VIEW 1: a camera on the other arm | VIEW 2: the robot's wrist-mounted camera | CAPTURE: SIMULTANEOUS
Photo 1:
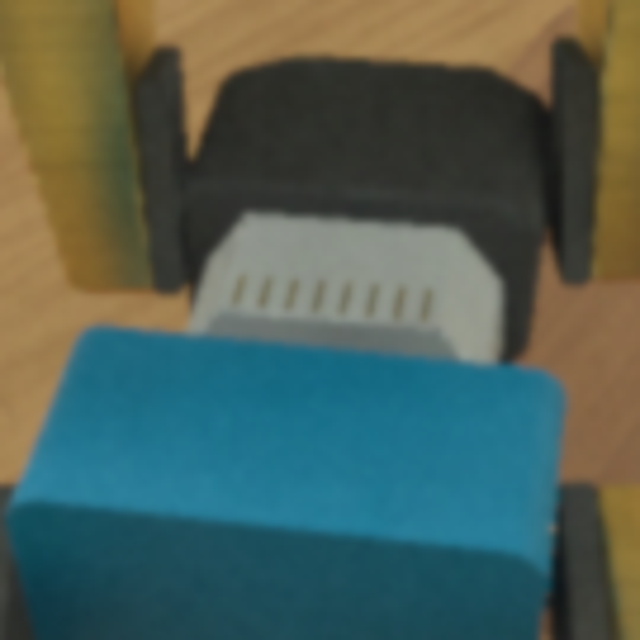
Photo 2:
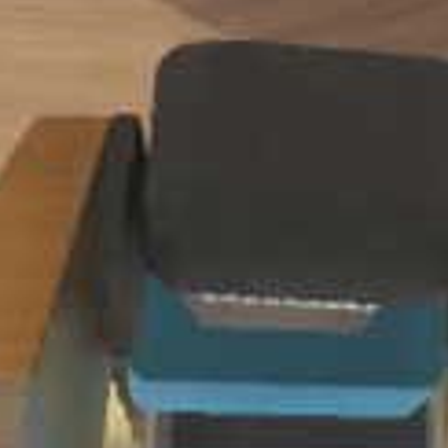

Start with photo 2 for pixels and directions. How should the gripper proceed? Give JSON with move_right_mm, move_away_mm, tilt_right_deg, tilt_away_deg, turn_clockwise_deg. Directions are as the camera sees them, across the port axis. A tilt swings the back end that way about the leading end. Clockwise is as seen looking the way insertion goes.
{"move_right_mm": -0.1, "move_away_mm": 0.2, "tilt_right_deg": 0, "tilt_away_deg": 0, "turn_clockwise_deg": -1}
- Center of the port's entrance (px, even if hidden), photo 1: [309, 472]
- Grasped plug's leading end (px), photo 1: [330, 380]
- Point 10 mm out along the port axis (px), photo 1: [332, 376]
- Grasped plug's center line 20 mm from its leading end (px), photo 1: [371, 213]
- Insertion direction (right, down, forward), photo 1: [-0.14, 0.76, -0.64]
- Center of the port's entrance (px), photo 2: [283, 271]
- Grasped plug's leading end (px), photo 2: [292, 247]
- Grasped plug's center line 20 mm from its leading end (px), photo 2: [316, 178]
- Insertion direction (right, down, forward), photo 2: [-0.17, 0.30, 0.94]
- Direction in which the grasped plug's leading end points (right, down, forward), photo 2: [-0.17, 0.30, 0.94]
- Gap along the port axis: 0.93 cm
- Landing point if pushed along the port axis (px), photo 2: [283, 273]
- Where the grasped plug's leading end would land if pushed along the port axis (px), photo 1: [308, 469]
